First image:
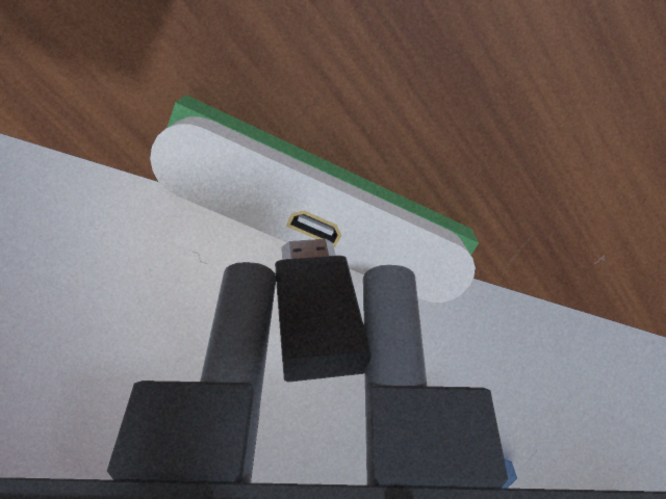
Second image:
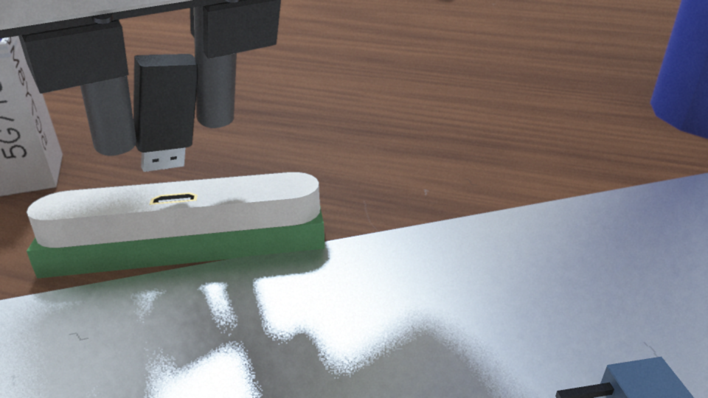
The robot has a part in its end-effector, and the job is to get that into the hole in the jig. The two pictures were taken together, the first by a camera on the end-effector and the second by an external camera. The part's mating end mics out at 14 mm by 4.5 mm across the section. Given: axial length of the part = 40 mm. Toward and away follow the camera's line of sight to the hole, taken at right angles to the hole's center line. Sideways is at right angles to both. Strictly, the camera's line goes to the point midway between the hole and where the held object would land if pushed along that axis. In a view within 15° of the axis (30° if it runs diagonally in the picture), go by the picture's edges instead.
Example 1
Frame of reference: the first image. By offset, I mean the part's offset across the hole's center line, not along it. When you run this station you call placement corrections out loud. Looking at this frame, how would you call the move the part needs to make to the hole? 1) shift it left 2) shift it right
2
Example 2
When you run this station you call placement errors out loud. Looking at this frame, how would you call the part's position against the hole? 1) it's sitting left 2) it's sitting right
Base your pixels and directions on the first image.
1
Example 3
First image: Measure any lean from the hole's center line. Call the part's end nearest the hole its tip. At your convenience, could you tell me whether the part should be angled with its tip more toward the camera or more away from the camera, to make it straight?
Away
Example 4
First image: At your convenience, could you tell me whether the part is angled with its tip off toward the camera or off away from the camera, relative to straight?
Toward
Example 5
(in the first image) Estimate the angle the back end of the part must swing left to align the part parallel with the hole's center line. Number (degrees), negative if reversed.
9
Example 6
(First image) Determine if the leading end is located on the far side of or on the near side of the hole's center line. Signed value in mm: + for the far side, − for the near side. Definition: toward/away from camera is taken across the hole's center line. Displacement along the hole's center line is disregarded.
0
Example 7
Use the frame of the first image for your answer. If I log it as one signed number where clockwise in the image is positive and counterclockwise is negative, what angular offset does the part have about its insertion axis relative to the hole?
-25°
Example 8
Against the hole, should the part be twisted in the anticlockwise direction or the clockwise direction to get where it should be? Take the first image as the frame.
clockwise
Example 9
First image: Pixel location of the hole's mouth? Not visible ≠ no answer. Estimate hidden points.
(315, 227)
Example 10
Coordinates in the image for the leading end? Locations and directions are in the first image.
(307, 245)
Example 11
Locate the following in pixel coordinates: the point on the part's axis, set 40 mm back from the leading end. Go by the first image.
(327, 366)
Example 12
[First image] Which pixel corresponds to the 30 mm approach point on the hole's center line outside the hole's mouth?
(312, 275)
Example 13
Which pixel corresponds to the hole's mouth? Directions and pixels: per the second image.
(174, 198)
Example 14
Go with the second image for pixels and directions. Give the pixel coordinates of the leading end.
(162, 165)
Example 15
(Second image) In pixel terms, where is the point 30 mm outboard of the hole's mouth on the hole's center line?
(159, 120)
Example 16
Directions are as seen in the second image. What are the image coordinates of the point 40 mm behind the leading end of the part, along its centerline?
(167, 60)
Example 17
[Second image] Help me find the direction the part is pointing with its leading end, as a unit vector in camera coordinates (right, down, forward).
[-0.23, 0.78, 0.58]
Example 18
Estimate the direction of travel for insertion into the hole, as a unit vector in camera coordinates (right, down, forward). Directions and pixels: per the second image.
[0.02, 0.88, 0.48]
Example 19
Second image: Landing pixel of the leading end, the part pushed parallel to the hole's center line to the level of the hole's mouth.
(168, 199)
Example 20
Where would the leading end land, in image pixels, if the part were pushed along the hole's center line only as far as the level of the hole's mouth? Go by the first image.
(309, 226)
